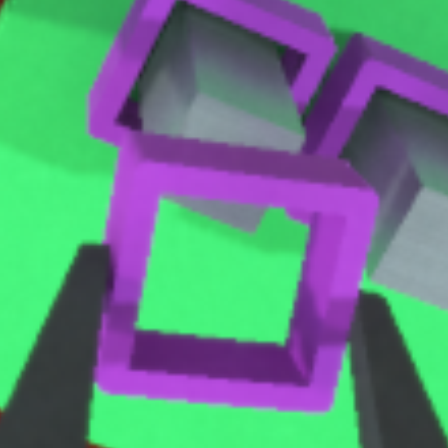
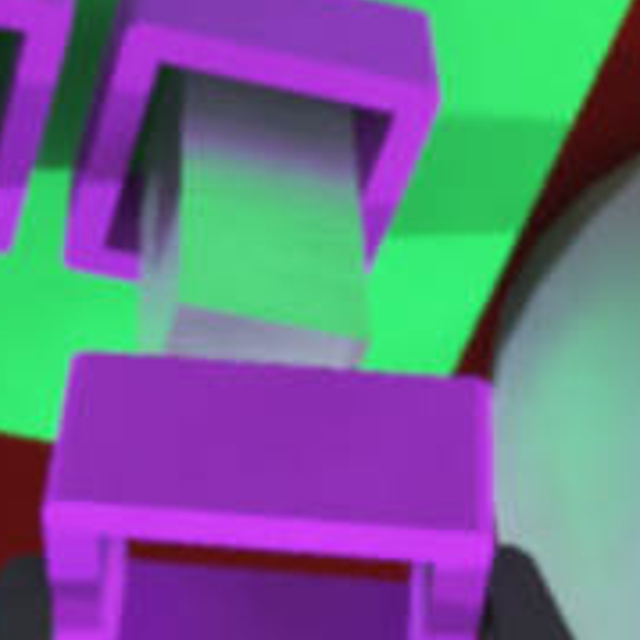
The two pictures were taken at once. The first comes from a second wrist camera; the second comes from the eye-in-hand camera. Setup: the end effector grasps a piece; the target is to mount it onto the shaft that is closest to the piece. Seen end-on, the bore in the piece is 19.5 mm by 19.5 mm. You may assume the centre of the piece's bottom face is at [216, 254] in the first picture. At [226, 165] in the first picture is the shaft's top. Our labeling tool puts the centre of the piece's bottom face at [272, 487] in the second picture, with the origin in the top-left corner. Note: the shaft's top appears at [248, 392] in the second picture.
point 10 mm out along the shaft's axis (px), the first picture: [233, 200]
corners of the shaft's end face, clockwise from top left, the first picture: [198, 91], [306, 137], [253, 235], [147, 192]
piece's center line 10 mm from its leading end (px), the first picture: [234, 287]
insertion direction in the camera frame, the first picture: [-0.10, -0.24, 0.97]
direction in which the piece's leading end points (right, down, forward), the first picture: [-0.20, -0.12, 0.97]
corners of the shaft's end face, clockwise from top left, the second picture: [179, 302], [371, 341], [313, 476], [131, 440]
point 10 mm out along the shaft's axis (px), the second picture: [250, 491]
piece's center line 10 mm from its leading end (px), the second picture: [262, 615]
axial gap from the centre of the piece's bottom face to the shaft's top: 14 mm
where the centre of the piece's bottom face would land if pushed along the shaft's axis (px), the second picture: [268, 342]
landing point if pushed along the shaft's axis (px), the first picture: [207, 200]
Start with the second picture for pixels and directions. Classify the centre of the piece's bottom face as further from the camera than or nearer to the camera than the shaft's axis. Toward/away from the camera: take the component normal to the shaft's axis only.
nearer
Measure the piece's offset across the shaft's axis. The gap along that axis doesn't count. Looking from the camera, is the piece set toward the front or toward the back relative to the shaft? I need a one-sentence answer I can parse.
It is set toward the front.
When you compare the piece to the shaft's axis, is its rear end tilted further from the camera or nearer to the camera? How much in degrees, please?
7 degrees further
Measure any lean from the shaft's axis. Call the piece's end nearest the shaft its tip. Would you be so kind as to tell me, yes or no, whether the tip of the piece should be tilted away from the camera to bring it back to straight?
Yes
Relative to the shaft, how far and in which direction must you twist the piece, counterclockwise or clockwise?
Twist it 14° clockwise.
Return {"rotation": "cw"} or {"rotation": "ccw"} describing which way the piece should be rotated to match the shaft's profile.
{"rotation": "cw"}
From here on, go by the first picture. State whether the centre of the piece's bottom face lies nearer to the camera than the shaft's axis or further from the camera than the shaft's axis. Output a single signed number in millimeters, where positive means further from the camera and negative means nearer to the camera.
4
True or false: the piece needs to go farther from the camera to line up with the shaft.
False
